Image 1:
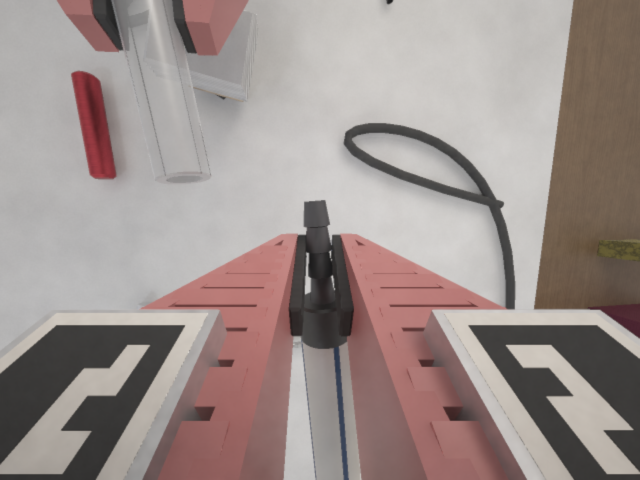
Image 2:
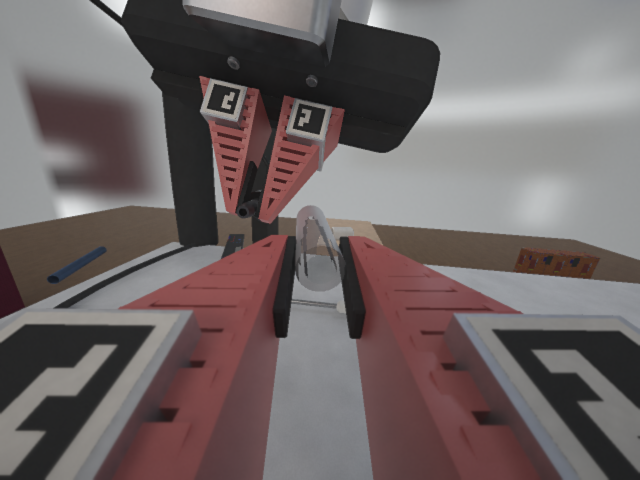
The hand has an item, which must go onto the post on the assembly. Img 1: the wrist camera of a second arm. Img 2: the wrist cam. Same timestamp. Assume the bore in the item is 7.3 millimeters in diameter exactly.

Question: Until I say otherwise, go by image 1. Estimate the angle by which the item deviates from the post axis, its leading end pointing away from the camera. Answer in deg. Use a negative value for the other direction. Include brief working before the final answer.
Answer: Leading end at [185, 179]
30 mm back along its center line: [152, 35]
If it were straight, that would be at [158, 27]
The difference has a component of 9.4 px further from the camera
At about 4.09 px/mm, that's 9.4 / 4.09 = 2.3 mm
Its tail end leans asin(2.3 / 30) = 4° that way, so its leading end points nearer to the camera
=> -4
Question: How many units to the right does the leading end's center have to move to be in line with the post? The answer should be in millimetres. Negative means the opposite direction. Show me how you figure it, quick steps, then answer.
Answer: Leading end at [185, 179], post at [314, 200]
Gap along the axis ≈ 7.2 mm
Pushed straight on, it lands at [190, 211]
Its miss has a component of 124.3 px to the left
Scale that way ≈ 4.28 px/mm
Offset = 124.3 / 4.28 = 29.0 mm
=> 29.0
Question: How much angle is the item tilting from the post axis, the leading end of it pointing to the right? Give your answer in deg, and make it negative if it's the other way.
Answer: 4
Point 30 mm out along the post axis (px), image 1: [303, 67]
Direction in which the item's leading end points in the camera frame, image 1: [0.17, 0.98, 0.11]
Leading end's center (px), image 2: [310, 219]
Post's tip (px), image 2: [242, 212]
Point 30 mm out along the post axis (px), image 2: [212, 227]
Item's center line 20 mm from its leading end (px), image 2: [313, 235]
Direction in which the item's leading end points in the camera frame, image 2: [-0.07, -0.35, 0.93]
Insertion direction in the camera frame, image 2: [0.00, -0.28, 0.96]
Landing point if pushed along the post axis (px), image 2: [310, 216]
